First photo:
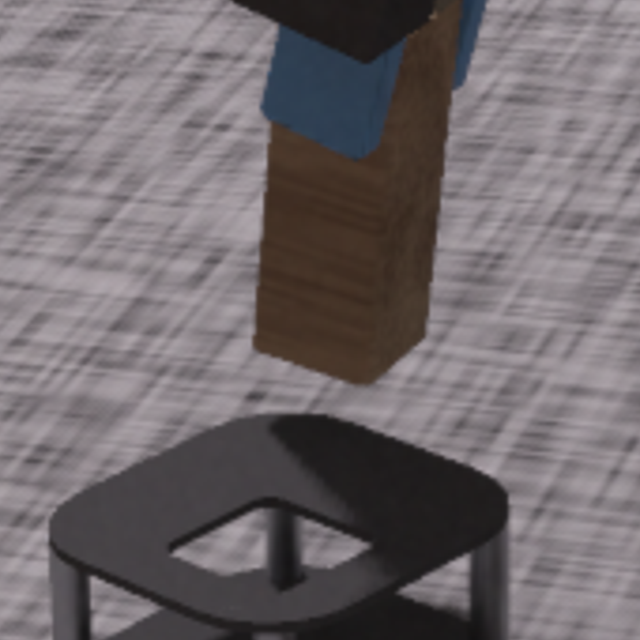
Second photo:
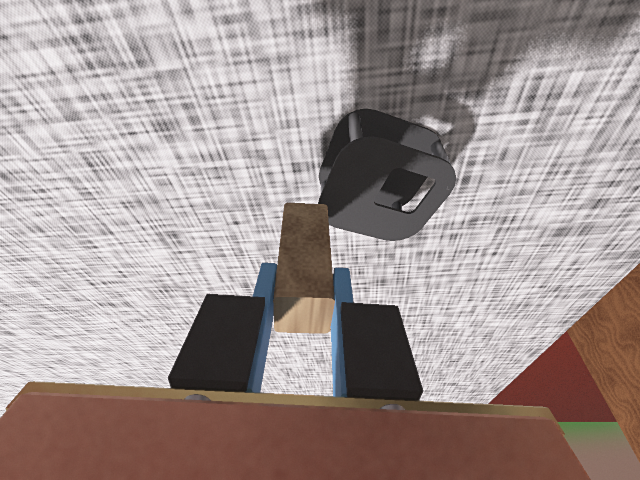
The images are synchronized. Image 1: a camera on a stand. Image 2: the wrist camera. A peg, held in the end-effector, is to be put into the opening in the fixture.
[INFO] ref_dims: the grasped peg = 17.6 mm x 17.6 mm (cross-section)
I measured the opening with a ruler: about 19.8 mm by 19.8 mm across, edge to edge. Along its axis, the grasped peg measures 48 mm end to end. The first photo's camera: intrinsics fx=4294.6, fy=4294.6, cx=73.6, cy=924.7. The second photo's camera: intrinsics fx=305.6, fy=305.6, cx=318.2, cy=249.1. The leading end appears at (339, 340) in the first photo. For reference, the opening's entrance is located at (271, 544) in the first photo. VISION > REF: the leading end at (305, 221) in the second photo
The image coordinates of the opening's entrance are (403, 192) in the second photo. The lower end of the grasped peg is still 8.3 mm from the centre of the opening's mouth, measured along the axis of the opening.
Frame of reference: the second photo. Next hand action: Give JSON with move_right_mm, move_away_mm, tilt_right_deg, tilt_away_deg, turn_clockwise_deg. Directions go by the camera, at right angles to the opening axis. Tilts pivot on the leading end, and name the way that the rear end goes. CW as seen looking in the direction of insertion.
{"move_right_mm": 41.4, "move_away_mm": -2.9, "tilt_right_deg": -4, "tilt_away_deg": 7, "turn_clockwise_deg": 14}
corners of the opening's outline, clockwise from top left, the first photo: (157, 548), (267, 492), (385, 539), (275, 597)
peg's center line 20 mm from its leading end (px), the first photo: (352, 202)
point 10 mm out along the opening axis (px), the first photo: (269, 470)
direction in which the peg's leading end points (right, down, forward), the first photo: [-0.04, 0.79, 0.61]
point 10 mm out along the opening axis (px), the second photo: (408, 208)
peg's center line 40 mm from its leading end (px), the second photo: (303, 295)
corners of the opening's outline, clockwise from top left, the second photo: (394, 166), (439, 180), (412, 215), (371, 204)
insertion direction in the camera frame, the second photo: [0.02, -0.75, 0.66]
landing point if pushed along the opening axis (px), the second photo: (306, 207)
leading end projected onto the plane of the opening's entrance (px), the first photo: (340, 399)
